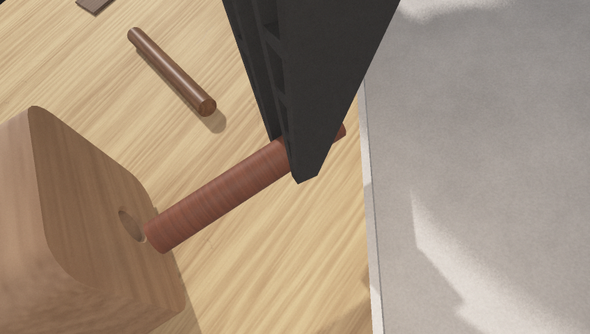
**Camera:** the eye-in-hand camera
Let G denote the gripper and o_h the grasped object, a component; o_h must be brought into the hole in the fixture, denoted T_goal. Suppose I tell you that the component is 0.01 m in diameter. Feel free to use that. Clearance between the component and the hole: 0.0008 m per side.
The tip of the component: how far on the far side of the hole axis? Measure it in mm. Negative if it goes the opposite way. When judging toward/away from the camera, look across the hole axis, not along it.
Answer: -16.2
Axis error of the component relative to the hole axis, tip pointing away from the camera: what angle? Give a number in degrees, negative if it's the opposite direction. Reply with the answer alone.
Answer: -1
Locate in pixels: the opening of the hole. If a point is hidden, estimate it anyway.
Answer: (133, 224)
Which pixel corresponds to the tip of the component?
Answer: (155, 238)
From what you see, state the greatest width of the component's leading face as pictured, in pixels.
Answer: 36
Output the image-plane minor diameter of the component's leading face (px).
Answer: 13
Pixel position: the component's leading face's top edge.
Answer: (144, 223)
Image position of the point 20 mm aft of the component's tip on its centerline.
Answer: (216, 198)
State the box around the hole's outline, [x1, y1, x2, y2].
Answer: [120, 208, 144, 239]
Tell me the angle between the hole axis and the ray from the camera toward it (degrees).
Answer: 69
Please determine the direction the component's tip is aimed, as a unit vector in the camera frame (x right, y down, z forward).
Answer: [-0.84, 0.55, -0.06]
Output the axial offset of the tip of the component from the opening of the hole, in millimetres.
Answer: 9.0
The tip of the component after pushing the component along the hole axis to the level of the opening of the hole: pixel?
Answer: (126, 256)
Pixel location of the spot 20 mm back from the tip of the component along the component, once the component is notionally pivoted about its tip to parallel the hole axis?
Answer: (217, 199)
